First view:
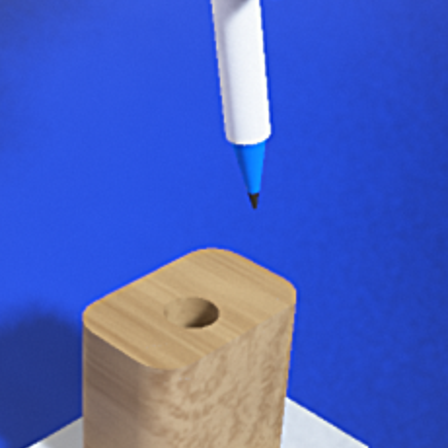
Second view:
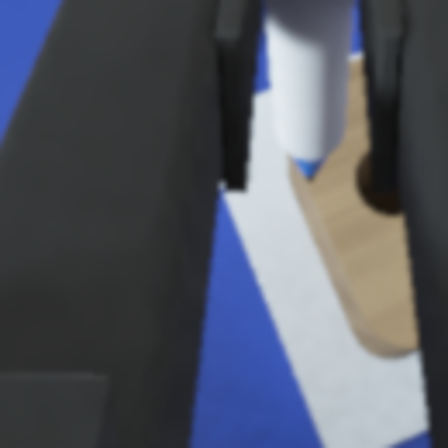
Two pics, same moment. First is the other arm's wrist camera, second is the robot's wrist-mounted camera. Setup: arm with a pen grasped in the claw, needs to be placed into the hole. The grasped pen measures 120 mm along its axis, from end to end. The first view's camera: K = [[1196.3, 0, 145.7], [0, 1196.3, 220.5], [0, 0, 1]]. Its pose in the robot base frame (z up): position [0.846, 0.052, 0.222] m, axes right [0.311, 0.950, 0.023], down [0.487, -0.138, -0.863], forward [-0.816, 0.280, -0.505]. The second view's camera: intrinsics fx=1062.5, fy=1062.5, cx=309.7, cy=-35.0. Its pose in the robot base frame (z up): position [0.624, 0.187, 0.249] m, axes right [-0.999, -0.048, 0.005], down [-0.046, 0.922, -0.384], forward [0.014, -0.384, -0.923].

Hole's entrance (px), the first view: (191, 312)
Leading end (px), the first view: (254, 208)
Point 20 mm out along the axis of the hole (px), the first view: (194, 246)
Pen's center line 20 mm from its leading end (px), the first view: (247, 133)
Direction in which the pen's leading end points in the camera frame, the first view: [0.13, 0.82, 0.55]
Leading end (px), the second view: (310, 179)
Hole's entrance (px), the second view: (391, 179)
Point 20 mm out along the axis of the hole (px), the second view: (400, 156)
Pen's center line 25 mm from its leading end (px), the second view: (310, 112)
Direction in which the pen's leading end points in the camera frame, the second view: [0.00, 0.53, 0.85]
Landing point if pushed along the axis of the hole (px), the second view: (309, 219)
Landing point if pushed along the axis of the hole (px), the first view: (244, 341)

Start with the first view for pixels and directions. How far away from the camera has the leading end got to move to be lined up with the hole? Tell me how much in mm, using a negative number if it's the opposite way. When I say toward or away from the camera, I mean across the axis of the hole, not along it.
+10.9

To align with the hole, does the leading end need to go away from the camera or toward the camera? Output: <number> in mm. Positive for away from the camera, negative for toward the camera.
+10.9

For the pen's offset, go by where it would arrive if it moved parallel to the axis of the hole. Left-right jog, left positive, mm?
13.7 mm

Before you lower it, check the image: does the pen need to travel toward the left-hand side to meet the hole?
Yes

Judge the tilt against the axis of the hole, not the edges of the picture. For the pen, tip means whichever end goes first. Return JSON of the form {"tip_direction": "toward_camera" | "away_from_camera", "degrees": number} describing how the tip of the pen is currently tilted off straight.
{"tip_direction": "away_from_camera", "degrees": 4}

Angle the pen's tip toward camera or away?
toward

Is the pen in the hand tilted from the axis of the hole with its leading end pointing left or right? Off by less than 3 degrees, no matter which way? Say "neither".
Right

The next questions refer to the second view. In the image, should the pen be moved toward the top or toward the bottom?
Top

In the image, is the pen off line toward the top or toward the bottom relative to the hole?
Toward the bottom
